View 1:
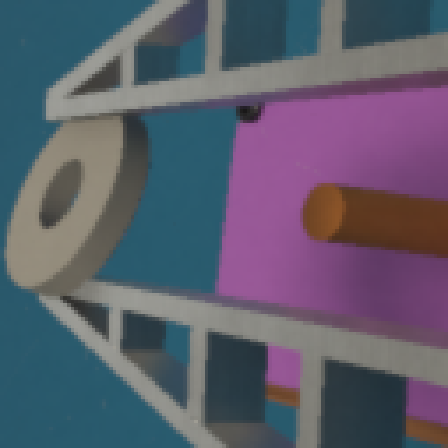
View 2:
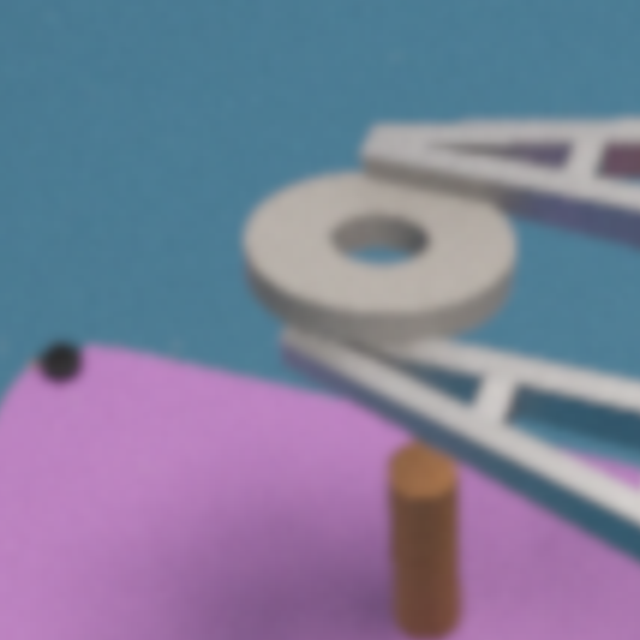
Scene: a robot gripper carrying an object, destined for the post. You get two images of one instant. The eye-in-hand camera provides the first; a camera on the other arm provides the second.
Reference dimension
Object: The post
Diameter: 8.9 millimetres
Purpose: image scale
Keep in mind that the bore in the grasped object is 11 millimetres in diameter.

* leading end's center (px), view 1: (87, 206)
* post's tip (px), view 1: (322, 211)
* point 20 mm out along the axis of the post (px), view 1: (206, 195)
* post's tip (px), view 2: (421, 467)
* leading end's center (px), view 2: (378, 275)
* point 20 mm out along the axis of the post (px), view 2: (417, 359)
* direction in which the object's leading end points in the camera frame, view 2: [0.00, 0.87, 0.49]
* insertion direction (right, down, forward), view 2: [0.08, 0.71, 0.70]
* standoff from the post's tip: 37.3 mm
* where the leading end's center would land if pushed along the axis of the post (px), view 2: (390, 485)
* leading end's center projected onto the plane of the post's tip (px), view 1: (306, 235)

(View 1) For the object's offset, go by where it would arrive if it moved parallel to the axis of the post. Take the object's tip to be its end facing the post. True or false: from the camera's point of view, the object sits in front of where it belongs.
False

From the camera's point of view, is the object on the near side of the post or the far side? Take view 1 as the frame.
The far side.

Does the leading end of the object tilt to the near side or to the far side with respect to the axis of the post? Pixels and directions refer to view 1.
near side

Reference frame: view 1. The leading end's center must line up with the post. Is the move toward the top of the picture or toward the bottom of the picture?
up

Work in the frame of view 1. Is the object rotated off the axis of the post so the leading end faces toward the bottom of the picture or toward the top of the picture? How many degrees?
16° down

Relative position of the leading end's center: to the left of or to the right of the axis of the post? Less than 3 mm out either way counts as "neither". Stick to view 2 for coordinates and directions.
left

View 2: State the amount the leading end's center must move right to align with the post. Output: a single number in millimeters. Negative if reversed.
3.8
